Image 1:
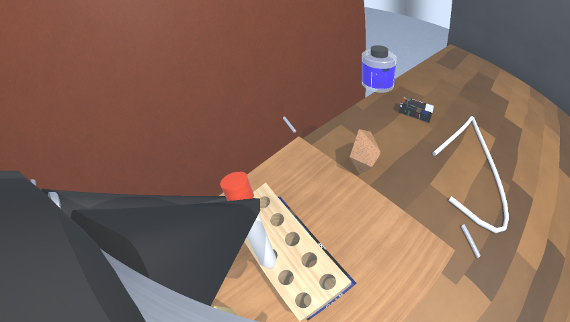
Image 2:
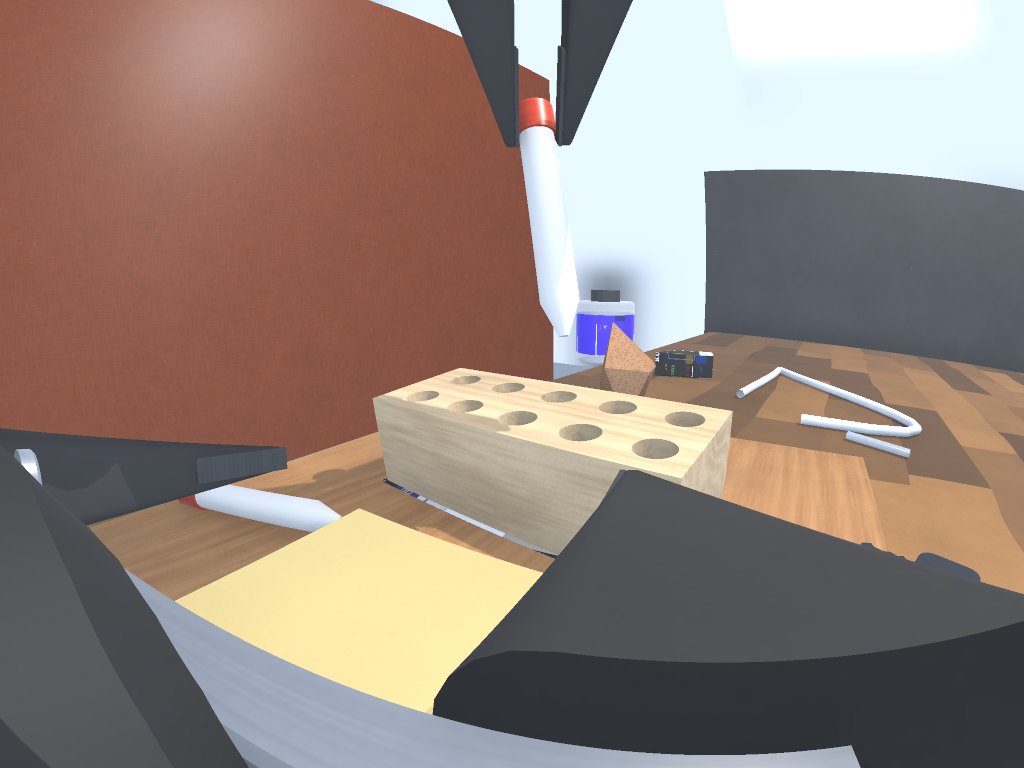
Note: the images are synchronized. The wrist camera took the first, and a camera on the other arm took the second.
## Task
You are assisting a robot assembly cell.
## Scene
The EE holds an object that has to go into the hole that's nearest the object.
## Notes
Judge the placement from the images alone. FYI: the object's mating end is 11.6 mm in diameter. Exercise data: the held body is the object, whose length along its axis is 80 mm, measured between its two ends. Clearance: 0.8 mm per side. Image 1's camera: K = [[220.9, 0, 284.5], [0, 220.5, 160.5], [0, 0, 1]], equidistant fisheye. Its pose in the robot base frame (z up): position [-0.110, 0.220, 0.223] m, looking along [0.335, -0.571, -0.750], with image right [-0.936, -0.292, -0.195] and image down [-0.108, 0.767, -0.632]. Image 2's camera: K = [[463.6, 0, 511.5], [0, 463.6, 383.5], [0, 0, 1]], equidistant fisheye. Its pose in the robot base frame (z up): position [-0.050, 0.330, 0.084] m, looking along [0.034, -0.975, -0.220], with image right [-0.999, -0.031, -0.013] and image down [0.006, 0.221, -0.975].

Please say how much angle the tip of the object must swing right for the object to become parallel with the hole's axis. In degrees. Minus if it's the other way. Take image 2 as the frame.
-4
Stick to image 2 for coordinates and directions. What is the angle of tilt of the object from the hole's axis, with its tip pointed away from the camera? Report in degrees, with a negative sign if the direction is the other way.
-21
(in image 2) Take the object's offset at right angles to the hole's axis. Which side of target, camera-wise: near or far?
Far.
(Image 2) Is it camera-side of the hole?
No.
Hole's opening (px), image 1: [285, 277]
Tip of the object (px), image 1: [271, 267]
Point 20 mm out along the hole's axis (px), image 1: [278, 274]
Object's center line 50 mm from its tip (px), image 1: [251, 222]
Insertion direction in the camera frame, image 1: [0.27, 0.58, 0.77]
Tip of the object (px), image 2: [564, 336]
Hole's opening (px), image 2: [580, 432]
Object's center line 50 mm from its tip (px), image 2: [543, 182]
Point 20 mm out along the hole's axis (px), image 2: [578, 367]
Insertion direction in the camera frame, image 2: [0.07, 0.95, 0.29]
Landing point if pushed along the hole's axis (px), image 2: [567, 428]
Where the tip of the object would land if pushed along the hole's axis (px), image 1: [283, 272]
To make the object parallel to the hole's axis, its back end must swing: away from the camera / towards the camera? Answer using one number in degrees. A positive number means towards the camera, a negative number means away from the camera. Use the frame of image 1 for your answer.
6
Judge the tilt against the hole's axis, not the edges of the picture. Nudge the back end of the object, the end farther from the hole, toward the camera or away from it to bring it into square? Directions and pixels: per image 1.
Toward the camera
